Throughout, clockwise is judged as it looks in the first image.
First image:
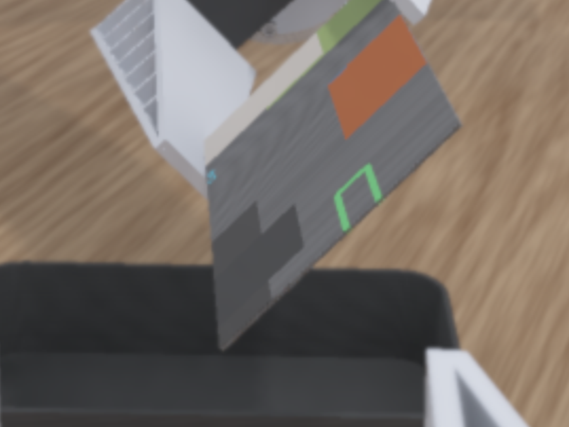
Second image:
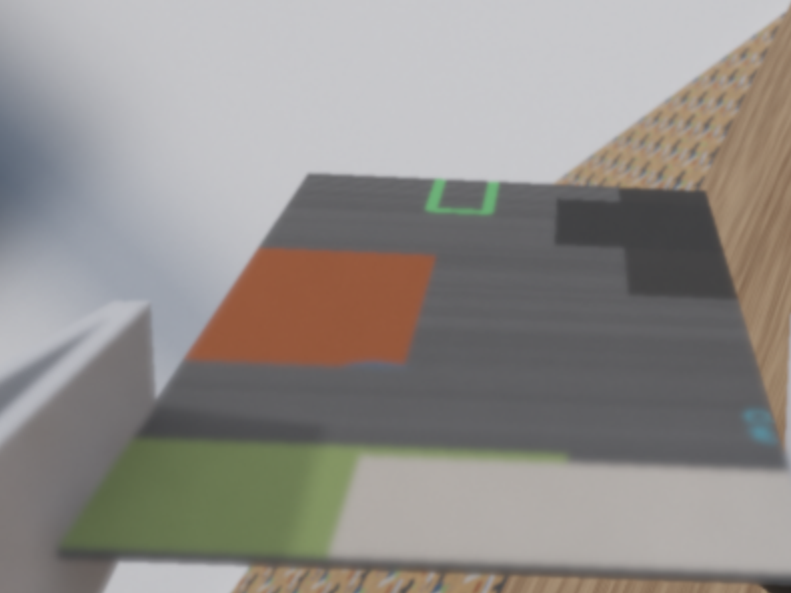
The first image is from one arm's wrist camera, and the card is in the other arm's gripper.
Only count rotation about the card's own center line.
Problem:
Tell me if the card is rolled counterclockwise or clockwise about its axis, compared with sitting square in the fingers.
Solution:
Counterclockwise

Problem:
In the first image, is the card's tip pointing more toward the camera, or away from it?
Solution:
Toward
